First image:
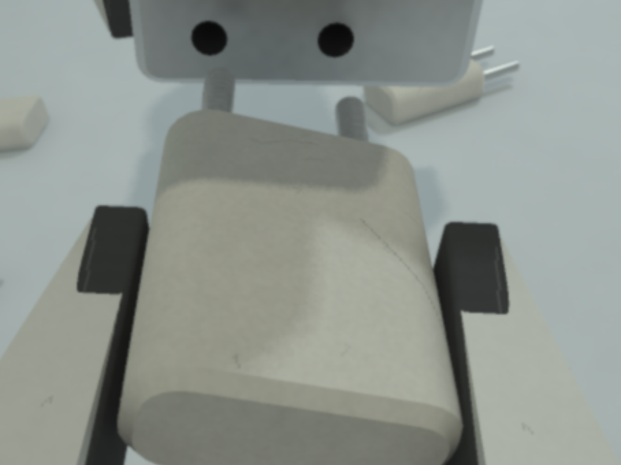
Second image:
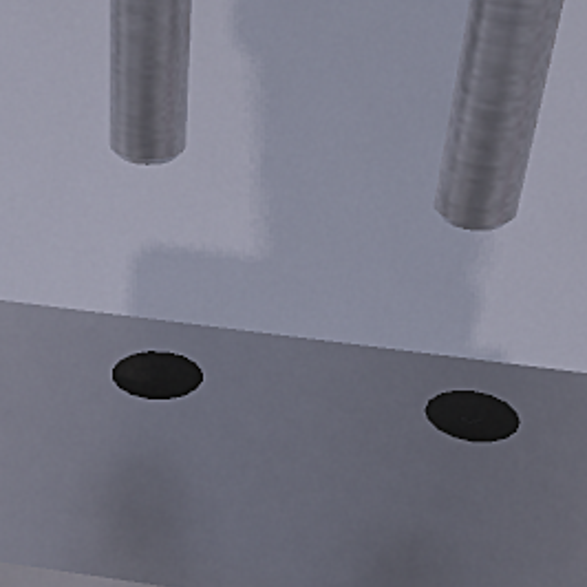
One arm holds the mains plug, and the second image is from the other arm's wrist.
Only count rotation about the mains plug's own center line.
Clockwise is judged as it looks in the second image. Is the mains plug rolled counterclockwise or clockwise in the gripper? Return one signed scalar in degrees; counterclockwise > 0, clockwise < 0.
-13
